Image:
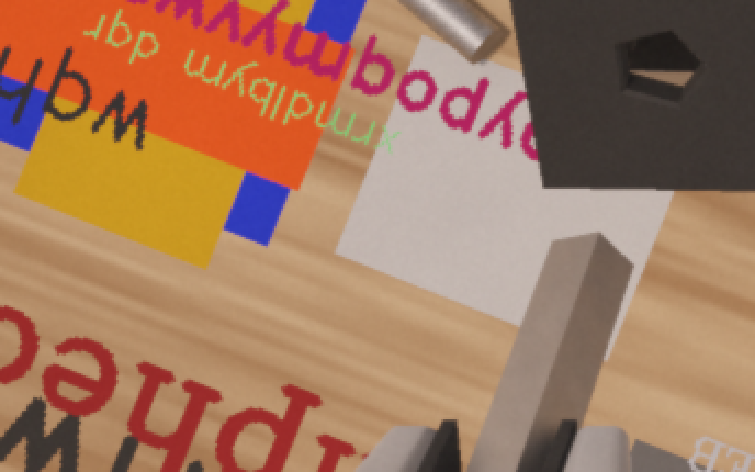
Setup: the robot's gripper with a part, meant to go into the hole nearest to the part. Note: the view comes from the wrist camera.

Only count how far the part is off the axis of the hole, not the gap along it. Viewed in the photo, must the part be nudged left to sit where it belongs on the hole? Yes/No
No
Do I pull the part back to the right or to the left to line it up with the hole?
right
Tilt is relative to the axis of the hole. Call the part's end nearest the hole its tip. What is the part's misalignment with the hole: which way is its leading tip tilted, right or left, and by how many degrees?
Right, 3 degrees
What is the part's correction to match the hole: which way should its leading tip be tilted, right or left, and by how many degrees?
Left, 3 degrees
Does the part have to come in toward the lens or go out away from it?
in
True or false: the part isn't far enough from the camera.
False
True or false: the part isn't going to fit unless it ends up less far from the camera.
True
